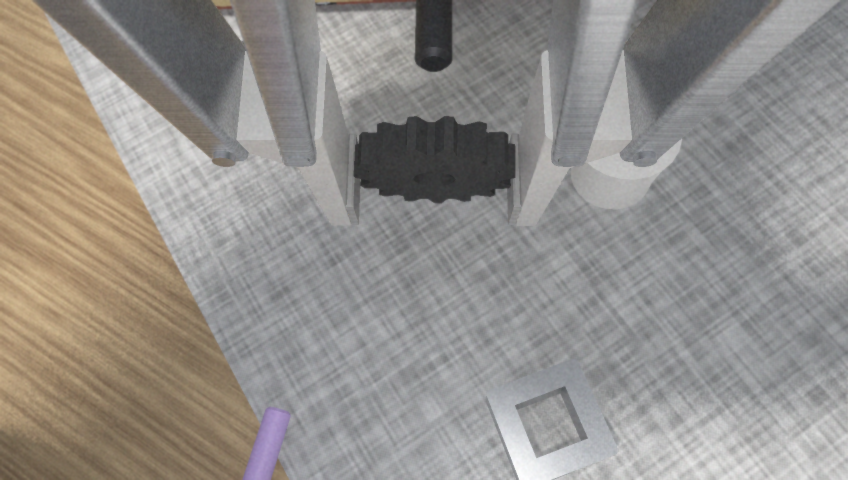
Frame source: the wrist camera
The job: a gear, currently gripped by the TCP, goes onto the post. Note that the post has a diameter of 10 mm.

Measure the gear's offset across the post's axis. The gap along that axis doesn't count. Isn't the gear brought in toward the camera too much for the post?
No
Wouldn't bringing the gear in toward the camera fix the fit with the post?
Yes
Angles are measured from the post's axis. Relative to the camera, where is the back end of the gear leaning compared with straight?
Away from the camera
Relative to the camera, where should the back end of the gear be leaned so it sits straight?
Toward the camera
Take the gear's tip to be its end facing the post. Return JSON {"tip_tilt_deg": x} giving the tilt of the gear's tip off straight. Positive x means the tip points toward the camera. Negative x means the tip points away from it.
{"tip_tilt_deg": 8}
